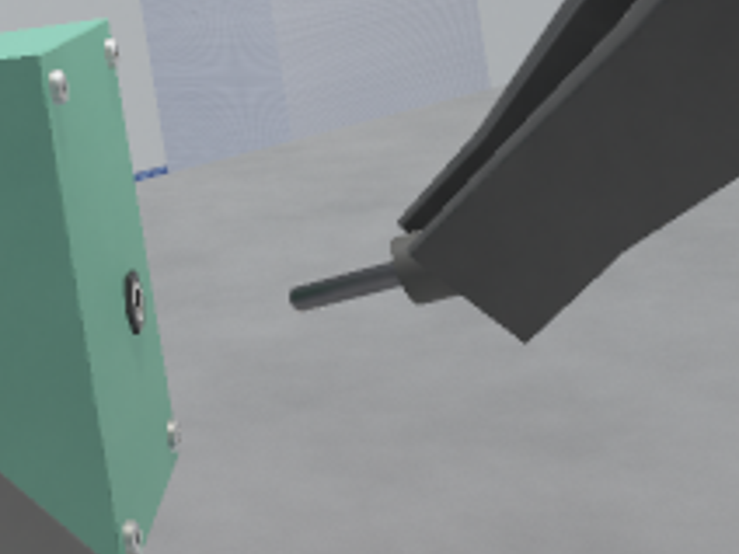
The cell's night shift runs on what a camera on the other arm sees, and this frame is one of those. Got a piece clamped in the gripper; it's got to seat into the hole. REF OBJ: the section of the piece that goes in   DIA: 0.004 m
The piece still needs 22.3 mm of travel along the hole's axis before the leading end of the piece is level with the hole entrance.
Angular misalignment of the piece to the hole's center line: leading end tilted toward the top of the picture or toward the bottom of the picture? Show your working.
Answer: Leading end at (292, 301)
10 mm back along its center line: (354, 285)
If it were straight, that would be at (361, 297)
The difference has a component of 12.9 px toward the top of the picture
At about 6.67 px/mm, that's 12.9 / 6.67 = 1.9 mm
Its rear end leans asin(1.9 / 10) = 11° that way, so its leading end points toward the bottom of the picture
Final answer: Down
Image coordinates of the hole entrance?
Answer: (138, 301)
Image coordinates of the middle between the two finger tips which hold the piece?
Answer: (457, 279)
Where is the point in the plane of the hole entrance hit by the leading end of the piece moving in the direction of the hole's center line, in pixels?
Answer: (149, 308)
